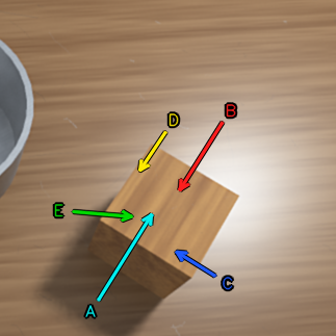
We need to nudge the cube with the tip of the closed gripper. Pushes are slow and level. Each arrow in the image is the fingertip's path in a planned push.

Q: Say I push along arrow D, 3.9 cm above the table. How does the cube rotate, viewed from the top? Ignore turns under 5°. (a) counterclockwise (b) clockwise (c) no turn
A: a
